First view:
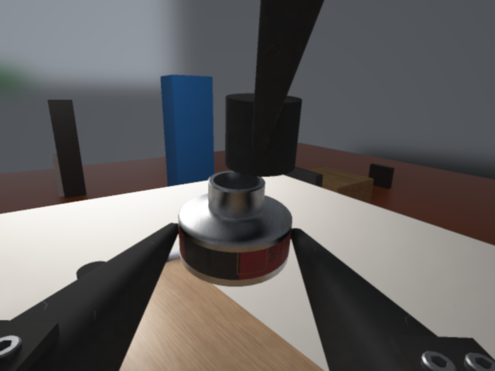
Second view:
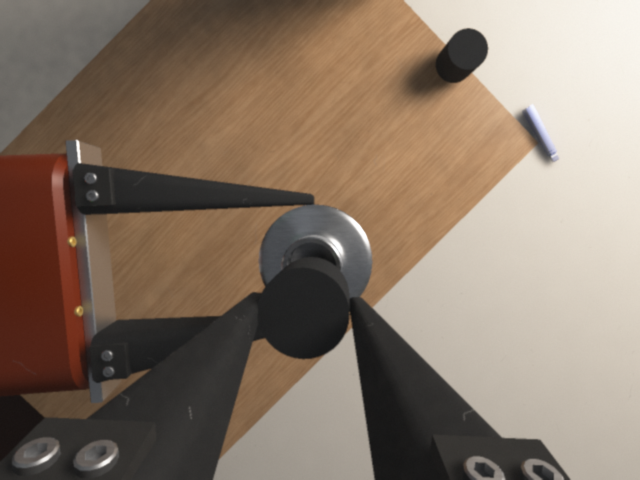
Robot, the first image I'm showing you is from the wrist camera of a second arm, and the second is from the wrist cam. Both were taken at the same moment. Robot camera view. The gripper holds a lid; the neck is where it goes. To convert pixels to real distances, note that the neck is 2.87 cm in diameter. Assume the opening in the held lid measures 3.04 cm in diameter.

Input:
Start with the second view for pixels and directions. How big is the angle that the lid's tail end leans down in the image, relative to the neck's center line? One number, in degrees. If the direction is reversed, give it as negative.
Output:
0

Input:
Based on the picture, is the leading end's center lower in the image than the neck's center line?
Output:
yes

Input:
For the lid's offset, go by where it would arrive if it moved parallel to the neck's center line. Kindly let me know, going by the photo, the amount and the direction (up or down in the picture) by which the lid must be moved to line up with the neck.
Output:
Up, 10.9 mm

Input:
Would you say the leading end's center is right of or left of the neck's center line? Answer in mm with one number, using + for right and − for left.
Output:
0.7

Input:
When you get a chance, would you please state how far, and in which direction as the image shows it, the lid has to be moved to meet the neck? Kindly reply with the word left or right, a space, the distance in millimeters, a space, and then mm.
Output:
left 0.7 mm
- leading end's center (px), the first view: (259, 164)
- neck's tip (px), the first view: (236, 180)
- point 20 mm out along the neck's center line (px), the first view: (238, 140)
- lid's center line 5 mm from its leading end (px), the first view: (260, 154)
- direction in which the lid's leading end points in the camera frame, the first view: [-0.04, 0.92, 0.39]
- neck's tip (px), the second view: (311, 267)
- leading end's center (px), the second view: (311, 294)
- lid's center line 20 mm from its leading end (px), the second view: (306, 305)
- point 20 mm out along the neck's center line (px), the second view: (307, 275)
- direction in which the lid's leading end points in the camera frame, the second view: [0.08, -0.07, 0.99]
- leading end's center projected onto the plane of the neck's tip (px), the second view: (312, 290)
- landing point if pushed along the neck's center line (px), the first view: (258, 180)

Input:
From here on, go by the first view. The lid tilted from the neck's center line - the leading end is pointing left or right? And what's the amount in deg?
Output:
0°
